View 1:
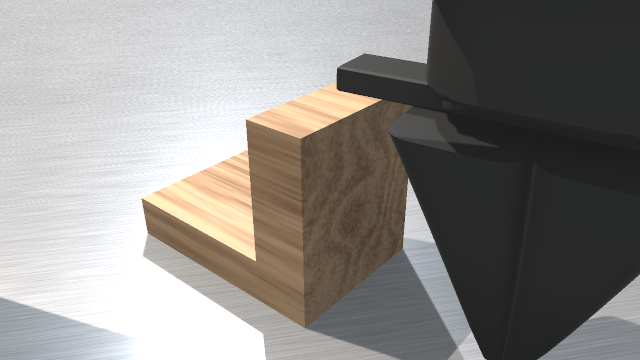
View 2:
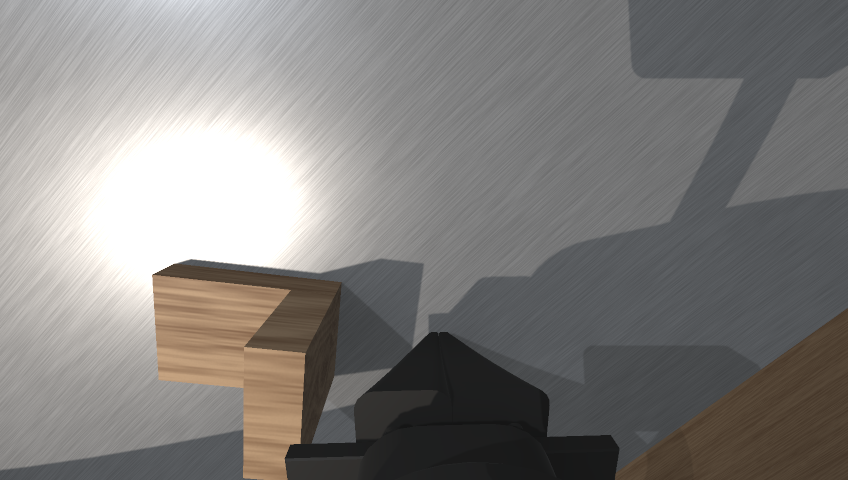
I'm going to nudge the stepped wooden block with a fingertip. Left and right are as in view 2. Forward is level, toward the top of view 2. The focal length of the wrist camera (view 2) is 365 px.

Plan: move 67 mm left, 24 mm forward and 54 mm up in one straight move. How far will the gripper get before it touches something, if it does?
About 37 mm

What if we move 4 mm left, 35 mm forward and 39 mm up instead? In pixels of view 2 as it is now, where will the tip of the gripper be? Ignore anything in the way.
(435, 315)

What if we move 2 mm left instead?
(434, 346)

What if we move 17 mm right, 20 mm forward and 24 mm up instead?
(487, 332)
